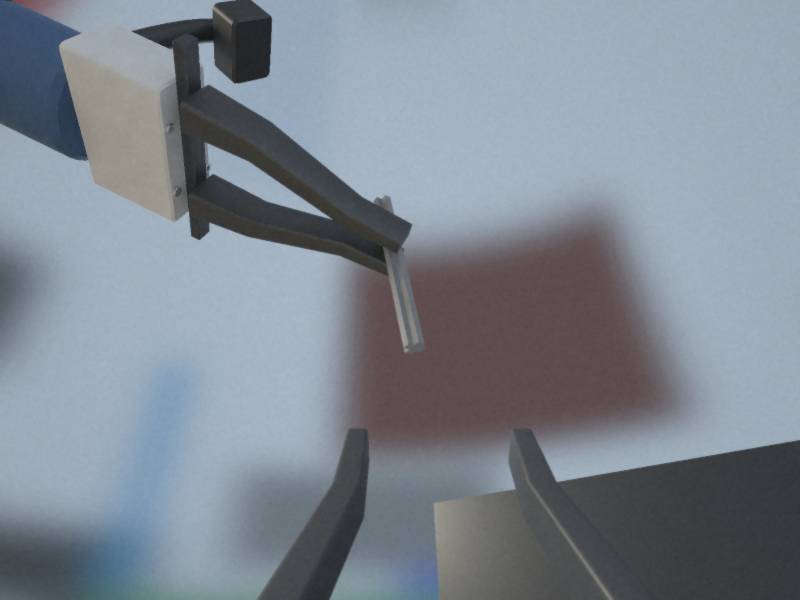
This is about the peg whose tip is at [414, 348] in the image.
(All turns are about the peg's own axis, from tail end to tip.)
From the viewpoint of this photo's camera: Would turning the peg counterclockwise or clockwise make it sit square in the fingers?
counterclockwise

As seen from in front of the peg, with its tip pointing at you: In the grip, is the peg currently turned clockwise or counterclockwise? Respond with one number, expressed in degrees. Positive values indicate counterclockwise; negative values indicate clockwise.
-23.3
